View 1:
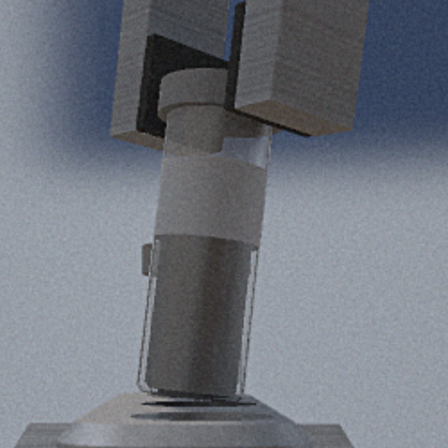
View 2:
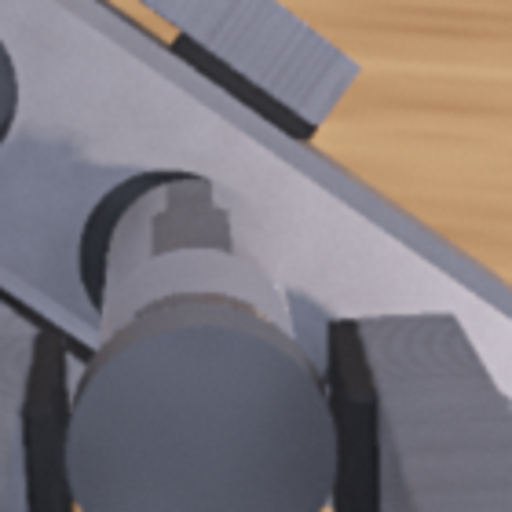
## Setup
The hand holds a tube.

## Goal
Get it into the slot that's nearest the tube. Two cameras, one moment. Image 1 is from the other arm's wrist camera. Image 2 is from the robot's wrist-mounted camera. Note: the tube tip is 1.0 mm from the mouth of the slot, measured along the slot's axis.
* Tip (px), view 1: [189, 396]
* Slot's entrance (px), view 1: [198, 403]
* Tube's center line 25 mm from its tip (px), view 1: [205, 248]
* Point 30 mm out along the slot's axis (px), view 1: [198, 221]
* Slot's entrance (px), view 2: [166, 256]
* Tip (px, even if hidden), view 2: [192, 258]
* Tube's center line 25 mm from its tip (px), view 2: [196, 338]
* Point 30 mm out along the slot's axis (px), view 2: [185, 322]
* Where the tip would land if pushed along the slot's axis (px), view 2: [192, 256]
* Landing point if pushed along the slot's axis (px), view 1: [189, 403]
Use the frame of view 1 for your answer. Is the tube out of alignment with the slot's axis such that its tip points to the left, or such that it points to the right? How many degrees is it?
6° left
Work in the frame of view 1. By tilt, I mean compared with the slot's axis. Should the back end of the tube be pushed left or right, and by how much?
Left, 6°
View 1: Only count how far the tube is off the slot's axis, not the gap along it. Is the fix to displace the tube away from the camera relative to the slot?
No
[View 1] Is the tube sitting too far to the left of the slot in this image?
Yes
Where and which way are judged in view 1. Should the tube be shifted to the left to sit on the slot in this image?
No
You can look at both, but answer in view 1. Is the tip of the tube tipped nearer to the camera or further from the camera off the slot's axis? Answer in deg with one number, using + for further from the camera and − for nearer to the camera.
-1
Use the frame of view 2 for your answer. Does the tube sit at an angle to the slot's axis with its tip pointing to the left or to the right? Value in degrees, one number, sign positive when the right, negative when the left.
3
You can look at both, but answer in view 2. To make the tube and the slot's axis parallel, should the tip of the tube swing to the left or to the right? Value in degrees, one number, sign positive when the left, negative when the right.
3
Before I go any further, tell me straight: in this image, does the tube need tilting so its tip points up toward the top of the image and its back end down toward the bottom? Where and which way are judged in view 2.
No
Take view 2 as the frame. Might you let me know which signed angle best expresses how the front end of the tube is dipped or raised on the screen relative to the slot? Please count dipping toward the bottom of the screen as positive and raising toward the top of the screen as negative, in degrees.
-6°
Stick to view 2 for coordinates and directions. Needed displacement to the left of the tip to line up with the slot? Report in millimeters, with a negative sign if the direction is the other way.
2.8
